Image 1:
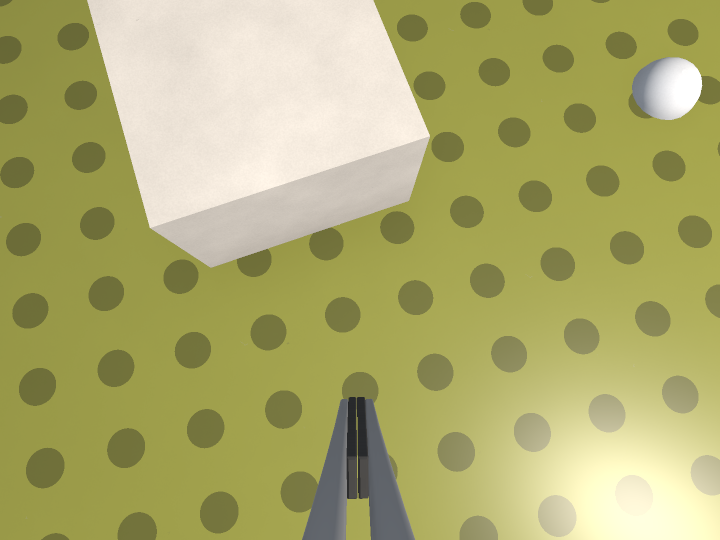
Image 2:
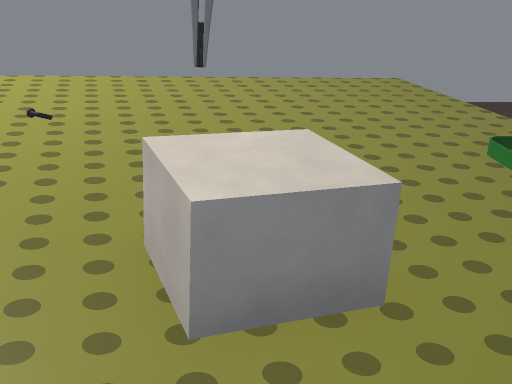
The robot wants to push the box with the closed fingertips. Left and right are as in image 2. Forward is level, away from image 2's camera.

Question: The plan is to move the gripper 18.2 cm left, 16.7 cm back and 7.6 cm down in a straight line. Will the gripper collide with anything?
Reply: No
